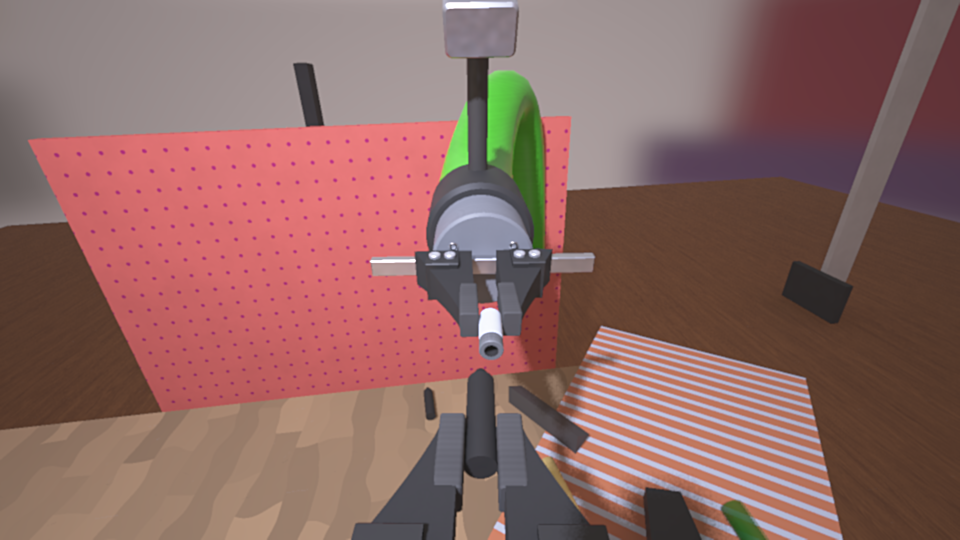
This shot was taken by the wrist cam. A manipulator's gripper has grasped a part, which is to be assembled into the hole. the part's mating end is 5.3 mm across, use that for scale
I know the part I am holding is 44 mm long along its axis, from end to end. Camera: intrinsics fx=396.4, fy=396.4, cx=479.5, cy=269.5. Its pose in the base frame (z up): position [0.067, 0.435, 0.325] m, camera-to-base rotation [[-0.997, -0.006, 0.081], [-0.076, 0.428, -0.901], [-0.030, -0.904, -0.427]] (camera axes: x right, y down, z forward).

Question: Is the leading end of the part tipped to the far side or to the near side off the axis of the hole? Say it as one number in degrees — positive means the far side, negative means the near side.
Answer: +1
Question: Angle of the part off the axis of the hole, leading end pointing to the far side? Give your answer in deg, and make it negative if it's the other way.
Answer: +1
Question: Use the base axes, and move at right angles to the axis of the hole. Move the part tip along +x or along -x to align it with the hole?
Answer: -x
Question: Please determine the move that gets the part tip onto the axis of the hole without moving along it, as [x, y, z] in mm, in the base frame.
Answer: [-4.6, 0.1, 10.4]
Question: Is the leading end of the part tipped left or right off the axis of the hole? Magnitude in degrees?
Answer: 0°
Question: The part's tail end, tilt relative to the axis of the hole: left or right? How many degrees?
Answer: 0°
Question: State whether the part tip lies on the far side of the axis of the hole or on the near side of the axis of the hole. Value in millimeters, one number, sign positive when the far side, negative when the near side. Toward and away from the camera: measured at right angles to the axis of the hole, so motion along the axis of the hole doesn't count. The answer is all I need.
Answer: +10.5
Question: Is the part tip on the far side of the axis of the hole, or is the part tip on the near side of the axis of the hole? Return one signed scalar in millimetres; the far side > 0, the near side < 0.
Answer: +10.5
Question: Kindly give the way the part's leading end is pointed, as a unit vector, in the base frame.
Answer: [0.08, -1.00, 0.02]
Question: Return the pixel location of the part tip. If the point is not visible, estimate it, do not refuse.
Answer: [480, 372]
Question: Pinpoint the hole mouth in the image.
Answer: [491, 351]
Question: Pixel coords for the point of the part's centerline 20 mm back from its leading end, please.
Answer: [480, 409]
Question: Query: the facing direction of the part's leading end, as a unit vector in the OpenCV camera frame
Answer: [0.00, -0.45, 0.90]
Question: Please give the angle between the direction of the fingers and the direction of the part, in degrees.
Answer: 2
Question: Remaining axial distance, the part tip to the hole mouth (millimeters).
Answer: 0.8 mm
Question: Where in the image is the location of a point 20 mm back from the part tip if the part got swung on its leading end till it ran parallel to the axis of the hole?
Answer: [480, 410]
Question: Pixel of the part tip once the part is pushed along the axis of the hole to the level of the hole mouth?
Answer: [480, 371]
